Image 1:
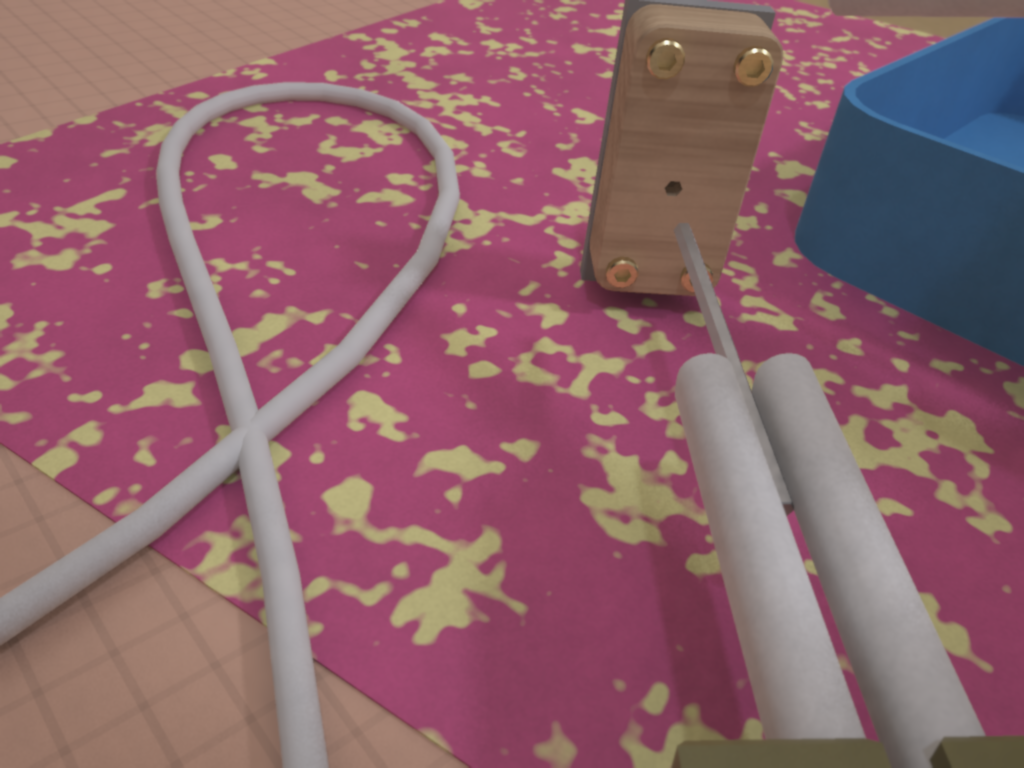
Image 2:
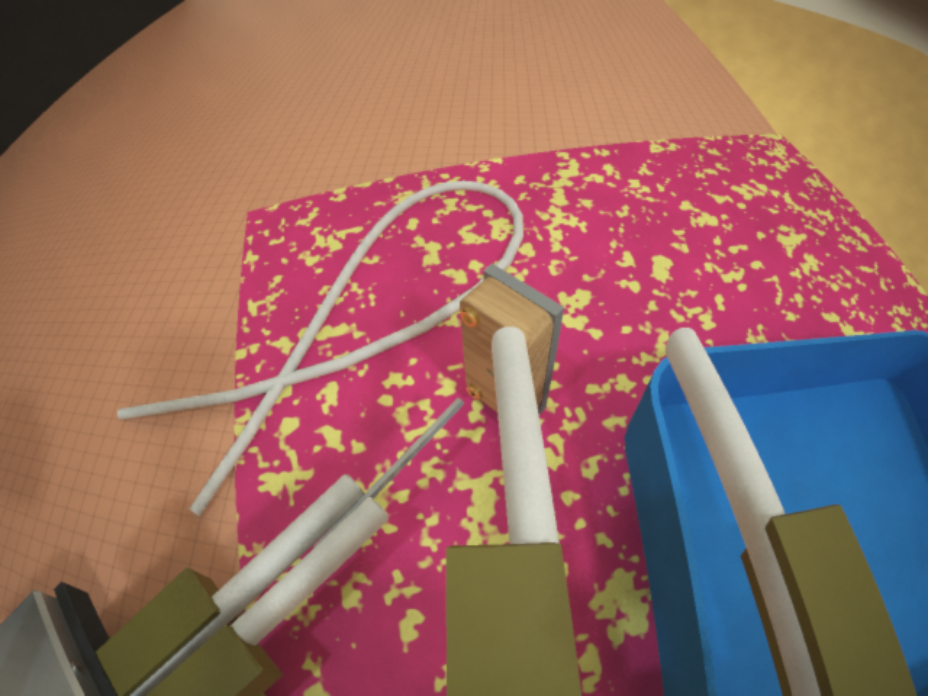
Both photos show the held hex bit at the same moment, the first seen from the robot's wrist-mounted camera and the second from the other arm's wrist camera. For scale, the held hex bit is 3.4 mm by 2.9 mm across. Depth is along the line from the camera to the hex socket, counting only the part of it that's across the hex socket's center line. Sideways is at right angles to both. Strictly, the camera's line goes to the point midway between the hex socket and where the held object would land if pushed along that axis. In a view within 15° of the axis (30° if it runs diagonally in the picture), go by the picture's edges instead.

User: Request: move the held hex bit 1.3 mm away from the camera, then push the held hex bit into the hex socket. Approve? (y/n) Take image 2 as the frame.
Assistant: No. That move goes the wrong way. Swing the held hex bit's rear end 2° up in the image, pivoting on its tip. Twist it 4° clockwise, as seen from its rear end. Move the held hex bit 1.3 mm toward the camera. Then guide it straight in.
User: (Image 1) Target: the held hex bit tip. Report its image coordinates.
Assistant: (682, 229)
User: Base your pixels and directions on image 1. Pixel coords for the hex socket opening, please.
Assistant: (673, 188)
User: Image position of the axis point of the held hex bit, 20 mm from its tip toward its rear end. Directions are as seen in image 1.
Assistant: (705, 292)
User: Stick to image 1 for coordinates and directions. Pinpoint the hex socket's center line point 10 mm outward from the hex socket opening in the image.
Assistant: (682, 213)
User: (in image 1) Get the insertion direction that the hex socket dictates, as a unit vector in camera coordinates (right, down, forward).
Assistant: [-0.02, -0.64, 0.77]
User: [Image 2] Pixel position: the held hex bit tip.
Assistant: (461, 400)
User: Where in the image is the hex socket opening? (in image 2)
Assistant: (489, 372)
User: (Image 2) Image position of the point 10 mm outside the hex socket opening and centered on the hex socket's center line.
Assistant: (470, 391)
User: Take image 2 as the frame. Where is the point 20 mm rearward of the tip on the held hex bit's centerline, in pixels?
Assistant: (419, 443)
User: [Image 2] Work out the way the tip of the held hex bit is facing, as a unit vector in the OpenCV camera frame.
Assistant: [0.65, -0.65, 0.39]
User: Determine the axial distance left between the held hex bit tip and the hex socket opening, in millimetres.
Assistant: 13.9
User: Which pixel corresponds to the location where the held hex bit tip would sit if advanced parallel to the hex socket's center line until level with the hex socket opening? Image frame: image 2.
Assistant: (488, 373)
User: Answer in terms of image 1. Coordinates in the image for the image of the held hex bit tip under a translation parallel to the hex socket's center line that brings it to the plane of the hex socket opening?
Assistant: (669, 194)
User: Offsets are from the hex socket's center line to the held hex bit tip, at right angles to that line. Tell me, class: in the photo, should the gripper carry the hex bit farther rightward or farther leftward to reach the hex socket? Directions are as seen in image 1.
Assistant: It should carry it farther rightward.
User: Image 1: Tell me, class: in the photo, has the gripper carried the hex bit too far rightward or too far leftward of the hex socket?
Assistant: It has carried it too far leftward.
